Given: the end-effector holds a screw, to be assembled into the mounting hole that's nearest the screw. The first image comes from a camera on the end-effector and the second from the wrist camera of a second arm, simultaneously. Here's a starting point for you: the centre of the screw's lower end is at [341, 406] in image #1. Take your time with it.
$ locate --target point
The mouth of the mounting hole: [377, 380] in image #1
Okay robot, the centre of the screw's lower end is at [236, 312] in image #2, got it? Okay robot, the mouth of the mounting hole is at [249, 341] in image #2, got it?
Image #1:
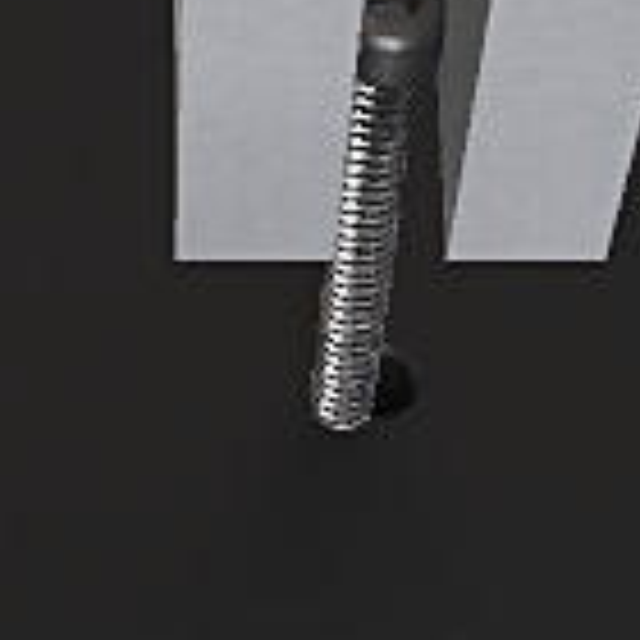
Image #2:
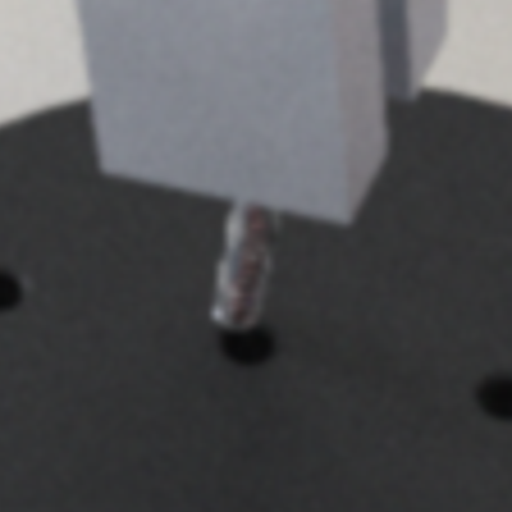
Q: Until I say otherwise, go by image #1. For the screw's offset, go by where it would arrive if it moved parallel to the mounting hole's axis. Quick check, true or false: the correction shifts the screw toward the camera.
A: False
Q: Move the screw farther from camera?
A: Yes
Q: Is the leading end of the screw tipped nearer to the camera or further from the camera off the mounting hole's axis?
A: nearer
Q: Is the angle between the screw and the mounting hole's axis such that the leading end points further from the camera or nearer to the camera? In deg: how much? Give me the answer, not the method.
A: 3° nearer
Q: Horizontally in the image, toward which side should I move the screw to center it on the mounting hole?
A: The right.
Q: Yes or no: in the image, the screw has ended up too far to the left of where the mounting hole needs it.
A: Yes
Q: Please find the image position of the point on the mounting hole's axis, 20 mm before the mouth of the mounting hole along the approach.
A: [411, 109]
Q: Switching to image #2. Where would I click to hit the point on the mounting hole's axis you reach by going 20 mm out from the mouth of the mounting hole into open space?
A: [273, 141]
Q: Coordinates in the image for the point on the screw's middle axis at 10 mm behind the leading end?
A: [254, 219]
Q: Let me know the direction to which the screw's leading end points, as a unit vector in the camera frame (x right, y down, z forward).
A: [-0.02, 0.57, 0.82]
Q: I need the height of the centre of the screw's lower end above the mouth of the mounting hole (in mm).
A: 0.2
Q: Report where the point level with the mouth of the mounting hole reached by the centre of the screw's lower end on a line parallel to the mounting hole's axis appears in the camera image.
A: [235, 314]
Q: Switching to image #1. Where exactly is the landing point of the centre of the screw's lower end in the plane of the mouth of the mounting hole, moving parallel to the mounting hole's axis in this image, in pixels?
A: [341, 409]
